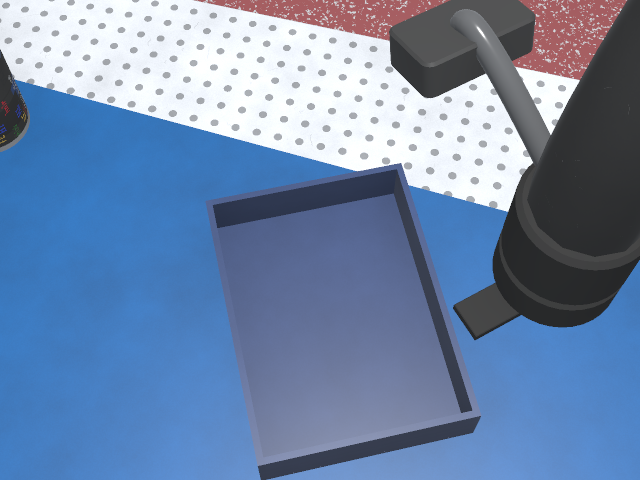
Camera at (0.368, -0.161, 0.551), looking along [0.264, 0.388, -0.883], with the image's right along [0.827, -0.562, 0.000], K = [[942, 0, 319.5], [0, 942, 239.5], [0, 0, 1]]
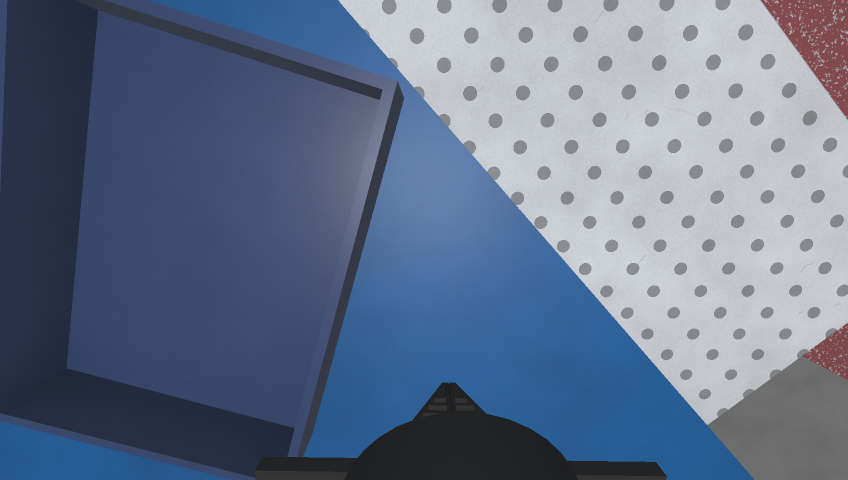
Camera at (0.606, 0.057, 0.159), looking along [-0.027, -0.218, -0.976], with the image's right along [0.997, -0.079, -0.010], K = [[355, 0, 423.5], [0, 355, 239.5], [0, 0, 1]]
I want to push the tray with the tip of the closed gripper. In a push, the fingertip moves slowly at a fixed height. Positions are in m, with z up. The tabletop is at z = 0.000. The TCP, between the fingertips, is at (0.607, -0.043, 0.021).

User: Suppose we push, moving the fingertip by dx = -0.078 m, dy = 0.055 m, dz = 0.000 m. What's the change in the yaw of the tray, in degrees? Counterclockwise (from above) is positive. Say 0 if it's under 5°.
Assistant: 0

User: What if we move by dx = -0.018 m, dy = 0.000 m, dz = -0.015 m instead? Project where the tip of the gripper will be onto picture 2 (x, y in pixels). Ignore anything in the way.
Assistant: (410, 374)

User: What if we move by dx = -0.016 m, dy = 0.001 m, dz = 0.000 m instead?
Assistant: (413, 392)
